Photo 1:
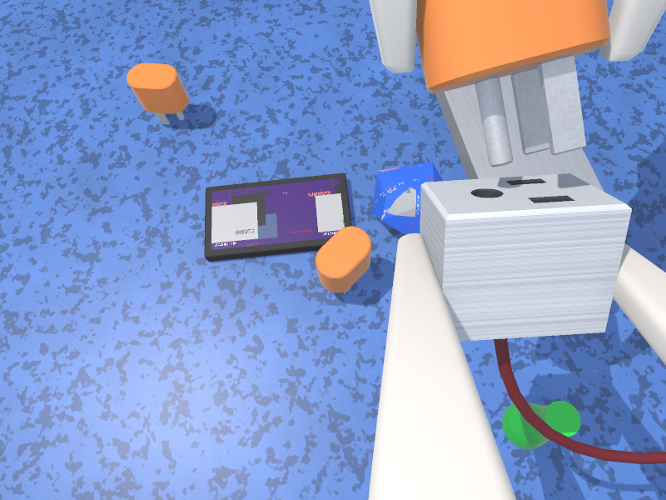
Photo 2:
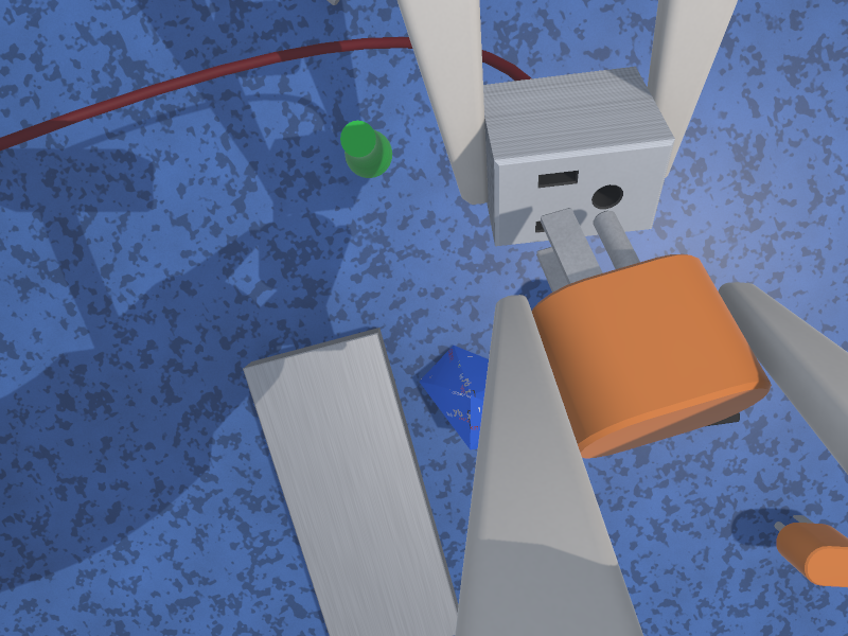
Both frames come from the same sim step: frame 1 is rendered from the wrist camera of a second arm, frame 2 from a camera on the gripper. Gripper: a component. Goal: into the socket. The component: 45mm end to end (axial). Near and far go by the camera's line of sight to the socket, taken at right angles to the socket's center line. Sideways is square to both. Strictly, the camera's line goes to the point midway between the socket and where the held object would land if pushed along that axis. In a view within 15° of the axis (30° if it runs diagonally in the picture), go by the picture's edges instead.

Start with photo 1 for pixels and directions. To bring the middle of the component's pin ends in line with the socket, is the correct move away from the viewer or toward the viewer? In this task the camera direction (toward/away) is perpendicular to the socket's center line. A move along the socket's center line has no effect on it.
Toward
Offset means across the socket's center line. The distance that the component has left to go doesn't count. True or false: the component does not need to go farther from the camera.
True
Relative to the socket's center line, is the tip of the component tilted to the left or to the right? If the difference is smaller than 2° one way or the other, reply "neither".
Right
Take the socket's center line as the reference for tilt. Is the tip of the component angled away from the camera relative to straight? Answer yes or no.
no
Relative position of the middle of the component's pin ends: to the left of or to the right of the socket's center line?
Right
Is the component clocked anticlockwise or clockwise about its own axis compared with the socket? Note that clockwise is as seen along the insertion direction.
Anticlockwise
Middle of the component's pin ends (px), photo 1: [528, 157]
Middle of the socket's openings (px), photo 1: [514, 191]
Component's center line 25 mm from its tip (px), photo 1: [509, 32]
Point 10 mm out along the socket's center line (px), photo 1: [519, 144]
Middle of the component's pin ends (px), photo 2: [575, 224]
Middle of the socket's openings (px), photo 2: [579, 200]
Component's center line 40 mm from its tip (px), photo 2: [660, 400]
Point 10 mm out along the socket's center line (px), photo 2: [590, 232]
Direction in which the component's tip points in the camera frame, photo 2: [-0.26, -0.85, 0.45]
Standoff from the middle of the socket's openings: 7.2 mm
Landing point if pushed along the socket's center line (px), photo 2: [568, 202]
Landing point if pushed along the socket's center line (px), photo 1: [524, 190]
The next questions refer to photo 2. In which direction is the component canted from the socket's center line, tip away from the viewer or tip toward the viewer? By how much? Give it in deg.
Toward, 15°
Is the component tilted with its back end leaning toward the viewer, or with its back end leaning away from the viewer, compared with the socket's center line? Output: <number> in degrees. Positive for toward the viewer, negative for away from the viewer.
-15
